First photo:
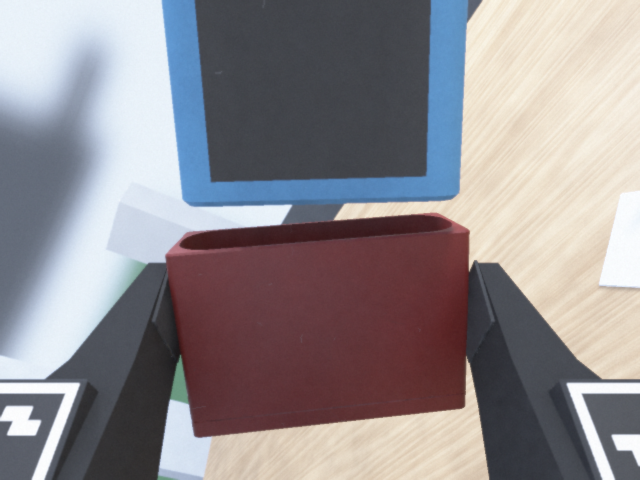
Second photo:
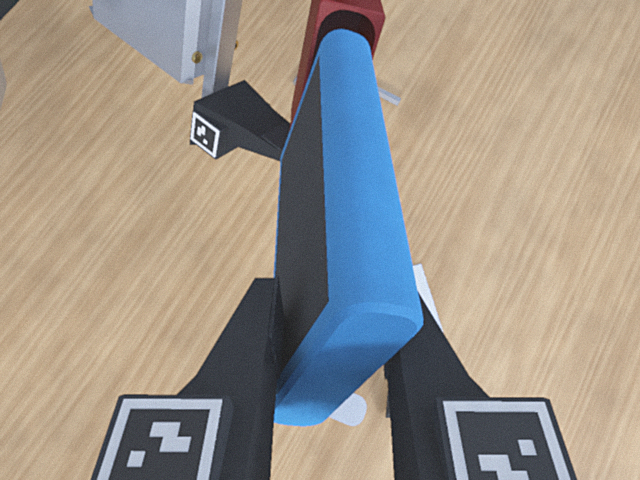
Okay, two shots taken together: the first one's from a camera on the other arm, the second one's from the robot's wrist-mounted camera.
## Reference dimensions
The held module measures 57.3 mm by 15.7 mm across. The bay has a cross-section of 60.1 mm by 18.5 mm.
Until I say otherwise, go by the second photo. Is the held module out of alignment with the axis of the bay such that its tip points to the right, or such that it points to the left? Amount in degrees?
0.6 degrees left
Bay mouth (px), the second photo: (330, 99)
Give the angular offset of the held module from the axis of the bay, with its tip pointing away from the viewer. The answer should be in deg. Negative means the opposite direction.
-2.1
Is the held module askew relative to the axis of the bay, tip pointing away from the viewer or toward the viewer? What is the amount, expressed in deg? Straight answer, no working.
2.1 degrees toward
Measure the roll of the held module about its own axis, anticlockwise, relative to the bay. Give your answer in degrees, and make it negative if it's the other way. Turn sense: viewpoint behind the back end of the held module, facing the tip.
-7.0
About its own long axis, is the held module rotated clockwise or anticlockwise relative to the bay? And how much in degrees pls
7.0 degrees clockwise
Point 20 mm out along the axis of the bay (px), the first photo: (311, 139)
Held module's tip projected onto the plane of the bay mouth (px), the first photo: (322, 233)
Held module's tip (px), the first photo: (320, 199)
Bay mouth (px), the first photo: (317, 230)
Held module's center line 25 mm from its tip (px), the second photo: (322, 156)
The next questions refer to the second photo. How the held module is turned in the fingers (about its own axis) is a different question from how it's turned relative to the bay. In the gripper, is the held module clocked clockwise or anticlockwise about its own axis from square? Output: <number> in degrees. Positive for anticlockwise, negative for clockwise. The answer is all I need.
-20.6
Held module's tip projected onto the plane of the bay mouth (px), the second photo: (320, 99)
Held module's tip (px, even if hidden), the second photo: (320, 110)
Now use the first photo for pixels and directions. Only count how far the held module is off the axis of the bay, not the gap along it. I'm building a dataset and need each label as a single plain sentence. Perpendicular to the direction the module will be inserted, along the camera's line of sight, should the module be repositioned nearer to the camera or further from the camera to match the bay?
It should be repositioned further from the camera.
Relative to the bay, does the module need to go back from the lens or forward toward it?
Back from the lens, 3 mm.
